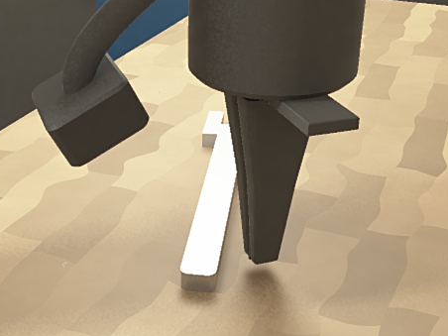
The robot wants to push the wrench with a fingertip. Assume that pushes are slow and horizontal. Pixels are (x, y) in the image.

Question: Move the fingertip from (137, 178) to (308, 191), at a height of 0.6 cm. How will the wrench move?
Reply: It slides, and turns counterclockwise by about 35° (seen from above).
